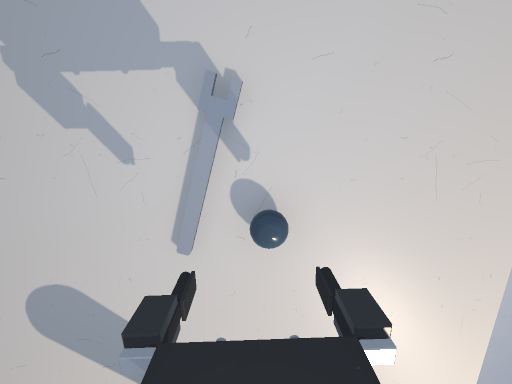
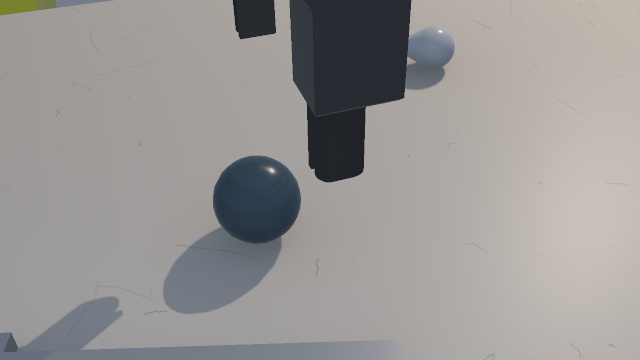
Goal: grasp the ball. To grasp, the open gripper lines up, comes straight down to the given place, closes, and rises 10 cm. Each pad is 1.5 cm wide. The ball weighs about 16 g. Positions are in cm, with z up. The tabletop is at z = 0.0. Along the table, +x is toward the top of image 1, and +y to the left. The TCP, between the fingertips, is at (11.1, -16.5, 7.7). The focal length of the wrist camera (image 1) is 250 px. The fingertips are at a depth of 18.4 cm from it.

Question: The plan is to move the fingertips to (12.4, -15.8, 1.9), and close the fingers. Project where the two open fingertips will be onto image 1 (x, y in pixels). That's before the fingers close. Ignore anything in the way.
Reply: (200, 230) and (293, 227)

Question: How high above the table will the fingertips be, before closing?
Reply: 1.9 cm

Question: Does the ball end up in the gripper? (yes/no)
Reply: yes

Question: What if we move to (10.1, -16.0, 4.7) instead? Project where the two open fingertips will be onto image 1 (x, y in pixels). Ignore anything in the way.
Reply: (198, 269) and (300, 265)

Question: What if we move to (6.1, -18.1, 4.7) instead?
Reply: (223, 308) and (321, 305)

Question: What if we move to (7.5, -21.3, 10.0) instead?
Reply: (261, 345) and (389, 340)

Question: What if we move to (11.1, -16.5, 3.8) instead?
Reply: (205, 253) and (304, 249)
